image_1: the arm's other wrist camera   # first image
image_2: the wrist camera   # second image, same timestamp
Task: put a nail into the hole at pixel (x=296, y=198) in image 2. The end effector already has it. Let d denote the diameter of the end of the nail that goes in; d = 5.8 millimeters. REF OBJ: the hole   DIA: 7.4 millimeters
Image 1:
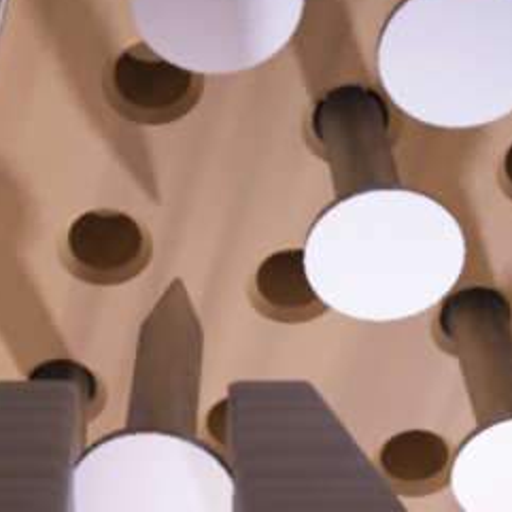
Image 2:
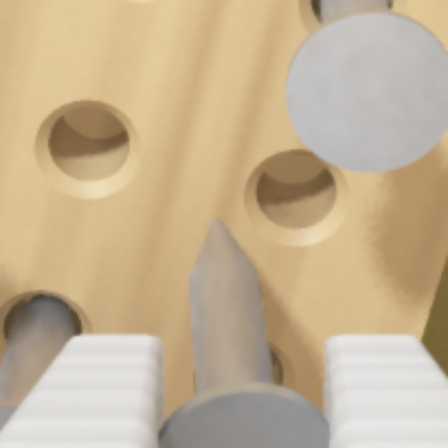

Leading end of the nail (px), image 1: (177, 280)
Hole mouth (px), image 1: (104, 246)
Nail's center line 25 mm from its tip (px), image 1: (157, 463)
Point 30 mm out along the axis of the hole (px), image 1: (92, 487)
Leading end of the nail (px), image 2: (217, 221)
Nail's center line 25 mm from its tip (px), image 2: (239, 423)
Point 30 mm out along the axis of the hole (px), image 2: (311, 401)
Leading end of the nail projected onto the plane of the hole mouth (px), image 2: (218, 195)
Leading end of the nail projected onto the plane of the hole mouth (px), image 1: (177, 249)
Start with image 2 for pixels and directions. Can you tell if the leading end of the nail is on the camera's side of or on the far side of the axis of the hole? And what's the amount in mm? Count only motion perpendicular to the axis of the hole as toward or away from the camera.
0 mm
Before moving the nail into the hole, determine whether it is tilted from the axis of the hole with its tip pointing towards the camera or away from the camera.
Towards
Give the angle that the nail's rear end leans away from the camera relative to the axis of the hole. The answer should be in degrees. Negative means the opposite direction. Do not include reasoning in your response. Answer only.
+5.5
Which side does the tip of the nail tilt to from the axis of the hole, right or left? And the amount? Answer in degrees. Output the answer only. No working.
Left, 4.6°
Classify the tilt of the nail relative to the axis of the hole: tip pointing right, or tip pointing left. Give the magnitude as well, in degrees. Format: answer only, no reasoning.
Left, 4.6°
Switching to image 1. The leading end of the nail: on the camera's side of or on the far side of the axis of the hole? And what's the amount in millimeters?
0 mm
